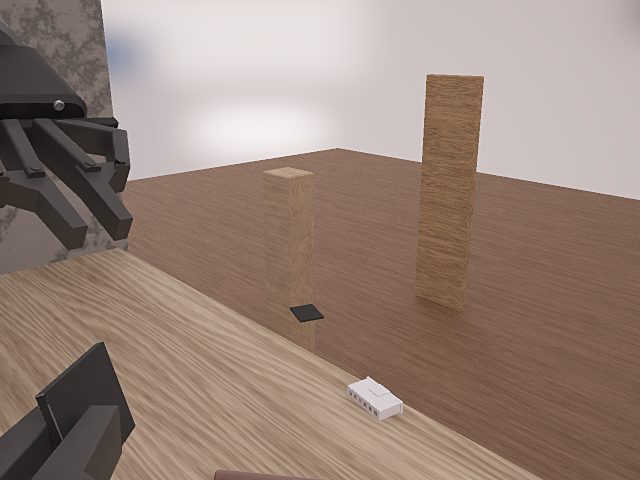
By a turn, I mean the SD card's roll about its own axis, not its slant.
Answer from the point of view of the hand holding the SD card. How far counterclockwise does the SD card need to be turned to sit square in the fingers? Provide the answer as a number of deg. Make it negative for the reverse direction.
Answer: -17

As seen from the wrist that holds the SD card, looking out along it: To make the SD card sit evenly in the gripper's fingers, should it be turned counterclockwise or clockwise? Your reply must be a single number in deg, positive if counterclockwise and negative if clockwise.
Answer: -17

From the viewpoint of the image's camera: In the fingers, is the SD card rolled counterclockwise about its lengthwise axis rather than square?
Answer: yes

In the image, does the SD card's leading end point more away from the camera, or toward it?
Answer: away
